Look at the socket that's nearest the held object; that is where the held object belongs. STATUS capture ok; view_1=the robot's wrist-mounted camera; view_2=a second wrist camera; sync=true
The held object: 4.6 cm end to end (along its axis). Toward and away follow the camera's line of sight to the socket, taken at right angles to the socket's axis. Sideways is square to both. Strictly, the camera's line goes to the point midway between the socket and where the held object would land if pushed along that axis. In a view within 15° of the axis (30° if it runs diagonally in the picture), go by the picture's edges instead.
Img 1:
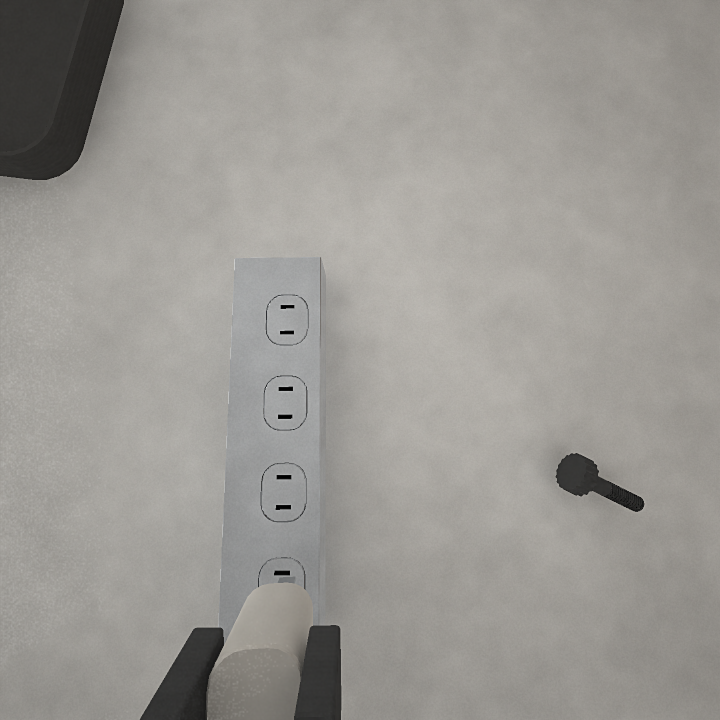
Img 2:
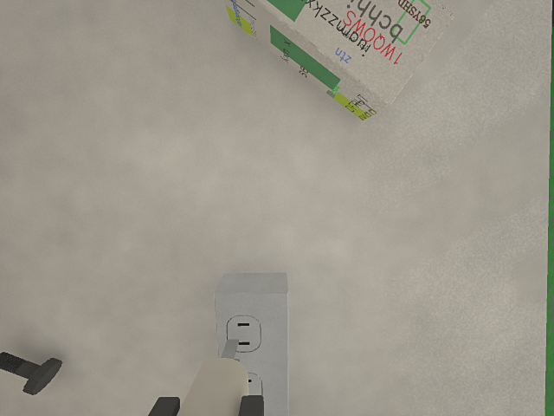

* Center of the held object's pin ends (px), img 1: (287, 596)
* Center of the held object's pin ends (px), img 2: (233, 349)
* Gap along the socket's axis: 8.5 mm
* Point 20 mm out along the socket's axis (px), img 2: (237, 365)
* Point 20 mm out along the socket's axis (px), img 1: (267, 624)
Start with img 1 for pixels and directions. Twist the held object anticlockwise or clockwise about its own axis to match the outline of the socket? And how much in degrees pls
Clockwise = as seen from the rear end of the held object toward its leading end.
0°
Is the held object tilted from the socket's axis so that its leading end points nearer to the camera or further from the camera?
Further
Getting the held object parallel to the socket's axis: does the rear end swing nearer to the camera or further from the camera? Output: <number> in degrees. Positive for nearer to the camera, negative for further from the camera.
-2
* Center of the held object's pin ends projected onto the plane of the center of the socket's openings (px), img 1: (292, 583)
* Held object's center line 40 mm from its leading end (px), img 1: (261, 691)
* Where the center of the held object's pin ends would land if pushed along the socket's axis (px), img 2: (236, 337)
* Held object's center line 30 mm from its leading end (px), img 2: (215, 411)
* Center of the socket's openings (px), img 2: (243, 334)
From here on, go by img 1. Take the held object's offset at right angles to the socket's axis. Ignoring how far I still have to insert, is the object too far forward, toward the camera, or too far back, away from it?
It's too far forward.
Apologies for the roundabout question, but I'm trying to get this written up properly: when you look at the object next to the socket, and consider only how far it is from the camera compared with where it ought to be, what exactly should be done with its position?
Move it farther from the camera
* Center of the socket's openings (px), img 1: (281, 589)
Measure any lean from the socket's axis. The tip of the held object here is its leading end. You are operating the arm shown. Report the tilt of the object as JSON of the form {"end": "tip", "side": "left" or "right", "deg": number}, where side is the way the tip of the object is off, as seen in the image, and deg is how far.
{"end": "tip", "side": "left", "deg": 3}
